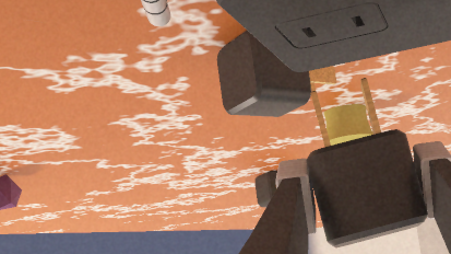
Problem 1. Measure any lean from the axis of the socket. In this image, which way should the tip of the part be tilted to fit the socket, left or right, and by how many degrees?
Right, 6 degrees

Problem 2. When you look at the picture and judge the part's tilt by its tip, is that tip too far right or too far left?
The tip is too far left.

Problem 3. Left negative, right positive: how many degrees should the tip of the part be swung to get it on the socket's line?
6°

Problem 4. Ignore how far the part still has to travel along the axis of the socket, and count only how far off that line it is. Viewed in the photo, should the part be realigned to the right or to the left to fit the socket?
Right

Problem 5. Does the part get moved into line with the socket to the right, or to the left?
right

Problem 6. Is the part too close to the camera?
No.

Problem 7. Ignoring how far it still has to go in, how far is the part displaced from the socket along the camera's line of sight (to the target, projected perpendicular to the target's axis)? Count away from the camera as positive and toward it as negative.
+1.3 mm

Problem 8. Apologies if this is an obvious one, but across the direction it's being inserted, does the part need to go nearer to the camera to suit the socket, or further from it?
nearer
